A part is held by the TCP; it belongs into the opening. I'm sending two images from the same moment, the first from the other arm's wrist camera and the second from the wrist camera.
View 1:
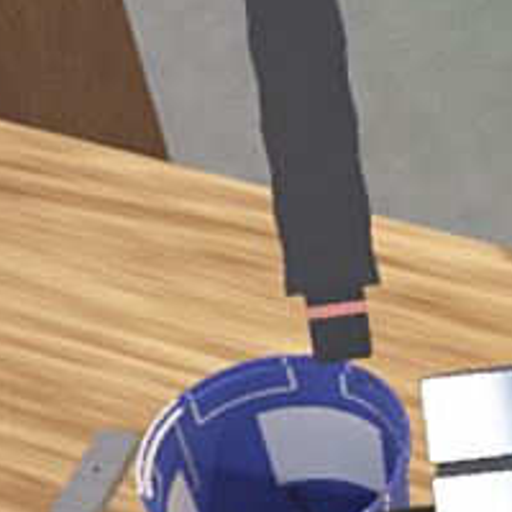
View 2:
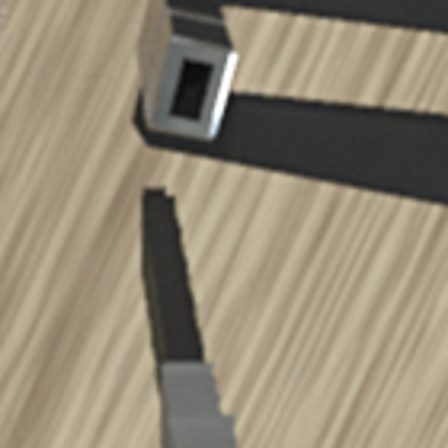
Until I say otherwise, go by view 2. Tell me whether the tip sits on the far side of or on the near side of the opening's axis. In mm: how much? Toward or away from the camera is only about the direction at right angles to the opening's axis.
far side, 10.7 mm
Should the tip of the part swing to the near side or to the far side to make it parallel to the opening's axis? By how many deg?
far side, 1 deg
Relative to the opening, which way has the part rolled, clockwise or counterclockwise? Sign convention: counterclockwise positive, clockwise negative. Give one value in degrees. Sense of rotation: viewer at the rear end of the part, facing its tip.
13
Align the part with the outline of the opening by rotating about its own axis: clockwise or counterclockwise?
clockwise
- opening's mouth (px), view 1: (477, 369)
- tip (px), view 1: (344, 361)
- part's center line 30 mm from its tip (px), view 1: (295, 24)
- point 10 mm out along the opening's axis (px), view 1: (463, 256)
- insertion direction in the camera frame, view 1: [0.12, 0.99, 0.06]
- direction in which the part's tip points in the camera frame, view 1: [0.13, 0.99, 0.07]
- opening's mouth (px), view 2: (191, 90)
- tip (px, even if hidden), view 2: (153, 208)
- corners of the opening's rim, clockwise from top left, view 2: (183, 58), (214, 64), (199, 121), (168, 115)
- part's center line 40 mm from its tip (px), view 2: (186, 410)
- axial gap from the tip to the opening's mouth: 2.1 mm
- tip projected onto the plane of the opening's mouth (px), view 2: (151, 200)
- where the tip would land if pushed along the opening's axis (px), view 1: (347, 384)
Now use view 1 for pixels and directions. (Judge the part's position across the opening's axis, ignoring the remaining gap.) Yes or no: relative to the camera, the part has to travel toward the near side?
Yes
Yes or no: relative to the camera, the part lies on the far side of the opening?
Yes
